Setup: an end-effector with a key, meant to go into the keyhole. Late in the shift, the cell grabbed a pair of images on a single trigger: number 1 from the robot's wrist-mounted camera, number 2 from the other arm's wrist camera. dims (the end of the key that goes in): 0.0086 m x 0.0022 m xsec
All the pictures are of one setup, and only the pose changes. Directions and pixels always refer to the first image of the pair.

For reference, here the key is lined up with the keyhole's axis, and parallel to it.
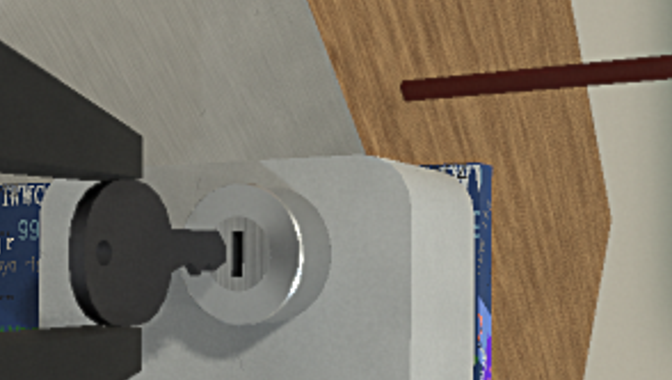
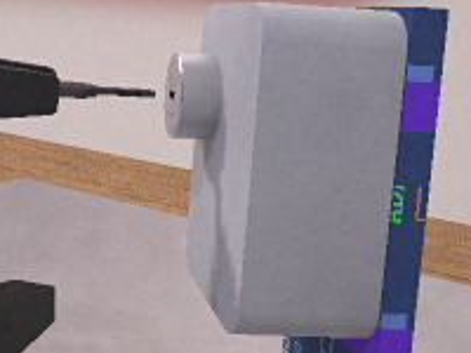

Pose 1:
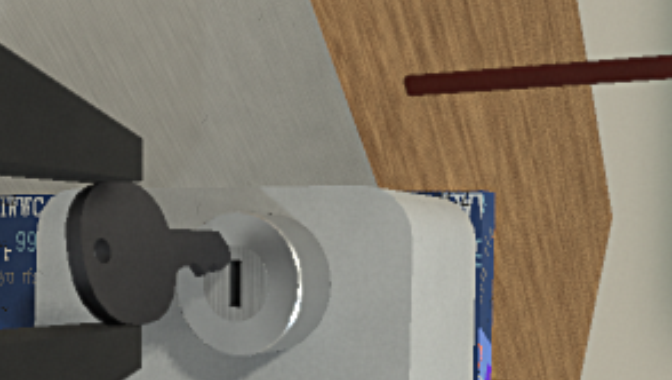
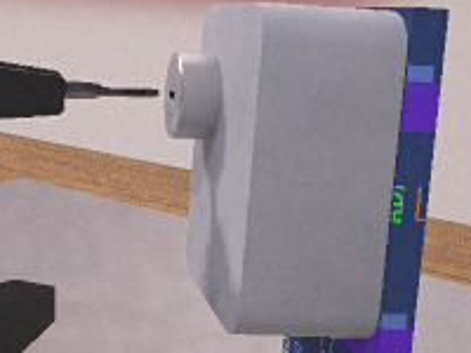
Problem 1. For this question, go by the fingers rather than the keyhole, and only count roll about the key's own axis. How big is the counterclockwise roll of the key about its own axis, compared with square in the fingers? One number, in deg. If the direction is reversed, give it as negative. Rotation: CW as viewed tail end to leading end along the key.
11
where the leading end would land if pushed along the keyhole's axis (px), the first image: (235, 254)
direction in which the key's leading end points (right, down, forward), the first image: [0.57, 0.02, 0.82]

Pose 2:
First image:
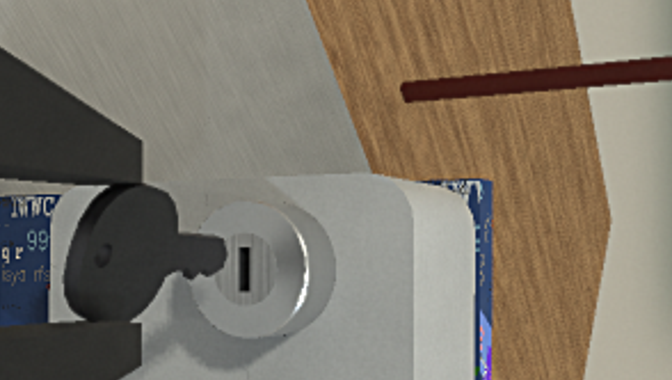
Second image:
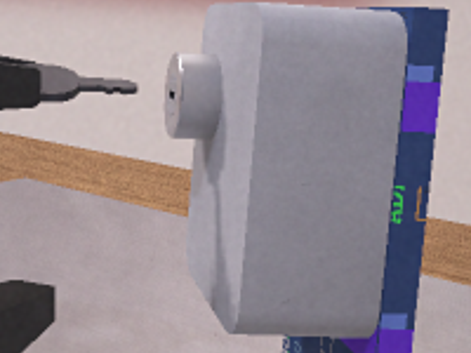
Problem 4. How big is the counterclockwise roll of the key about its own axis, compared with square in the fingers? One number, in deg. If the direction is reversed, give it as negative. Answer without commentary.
-19
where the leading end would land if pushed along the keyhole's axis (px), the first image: (250, 259)
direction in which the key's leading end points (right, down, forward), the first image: [0.54, 0.04, 0.84]

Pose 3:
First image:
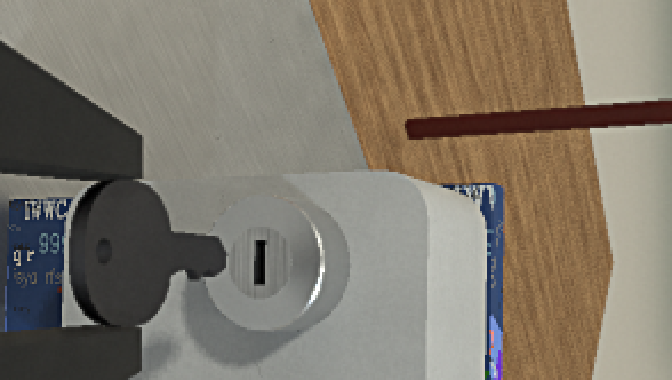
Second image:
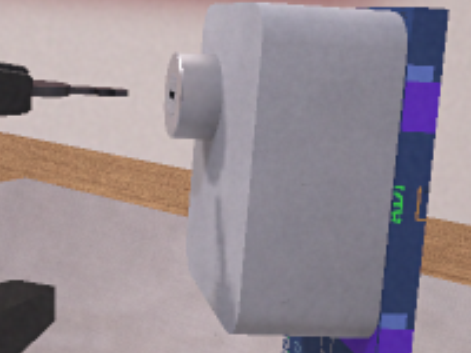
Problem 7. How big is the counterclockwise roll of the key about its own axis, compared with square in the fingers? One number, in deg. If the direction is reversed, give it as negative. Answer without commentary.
0
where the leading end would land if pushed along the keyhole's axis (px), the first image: (259, 263)
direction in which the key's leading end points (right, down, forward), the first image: [0.55, 0.05, 0.83]

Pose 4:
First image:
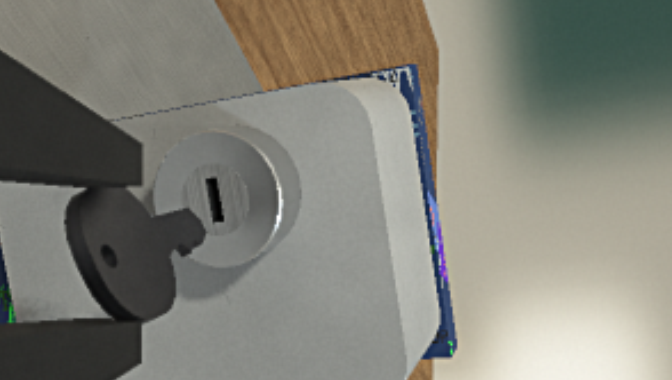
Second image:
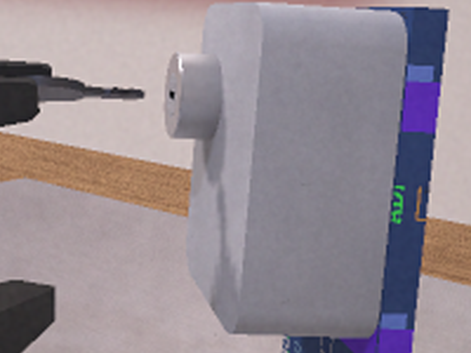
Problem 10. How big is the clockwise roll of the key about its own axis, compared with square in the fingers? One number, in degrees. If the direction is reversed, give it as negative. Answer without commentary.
-23
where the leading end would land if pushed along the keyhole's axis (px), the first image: (218, 220)
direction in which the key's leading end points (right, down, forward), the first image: [0.41, -0.15, 0.90]
